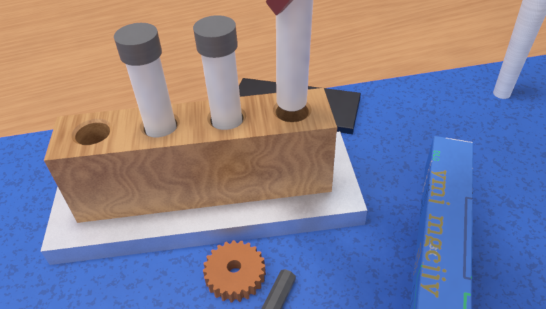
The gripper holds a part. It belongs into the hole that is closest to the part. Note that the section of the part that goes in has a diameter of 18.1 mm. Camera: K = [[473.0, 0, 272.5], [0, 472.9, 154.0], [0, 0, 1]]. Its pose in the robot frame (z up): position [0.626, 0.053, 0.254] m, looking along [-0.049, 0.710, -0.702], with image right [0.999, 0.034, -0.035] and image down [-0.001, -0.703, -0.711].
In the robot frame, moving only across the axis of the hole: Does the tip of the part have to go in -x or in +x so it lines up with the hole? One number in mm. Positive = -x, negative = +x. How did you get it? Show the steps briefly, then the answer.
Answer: Move right ≈ 0.3 mm, along [1.00, 0.01, 0.00]
Move away from the camera ≈ -0.2 mm, along [-0.01, 1.00, 0.00]
x: 0.3 × 1.0 + -0.2 × -0.01 = 0.3 mm
Answer: -0.3

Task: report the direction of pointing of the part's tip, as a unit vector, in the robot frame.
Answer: [-0.03, 0.11, -0.99]

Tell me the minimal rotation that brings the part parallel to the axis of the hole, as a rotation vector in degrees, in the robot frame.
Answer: [-6, -2, 0]

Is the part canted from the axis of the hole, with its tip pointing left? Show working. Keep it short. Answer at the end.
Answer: Tip at (291, 101)
50 mm back along its center line: (293, 31)
If it were straight, that would be at (290, 25)
The difference has a component of 2.7 px right
At about 1.93 px/mm, that's 2.7 / 1.93 = 1.4 mm
Its top leans asin(1.4 / 50) = 2° that way, so its tip points left
Answer: Yes

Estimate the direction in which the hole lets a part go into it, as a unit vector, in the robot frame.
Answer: [0.00, 0.00, -1.00]

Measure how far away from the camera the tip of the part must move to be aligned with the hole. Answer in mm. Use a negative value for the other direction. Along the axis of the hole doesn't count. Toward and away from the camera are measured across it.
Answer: -0.2

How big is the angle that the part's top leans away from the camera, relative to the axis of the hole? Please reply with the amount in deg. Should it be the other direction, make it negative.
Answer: -6
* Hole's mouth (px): (292, 109)
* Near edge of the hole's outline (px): (292, 120)
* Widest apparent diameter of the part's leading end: 27 px
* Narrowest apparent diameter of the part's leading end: 19 px
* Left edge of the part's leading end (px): (277, 101)
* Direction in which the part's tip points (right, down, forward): [0.01, 0.63, 0.78]
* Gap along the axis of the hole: 6.1 mm
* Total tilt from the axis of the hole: 6 degrees
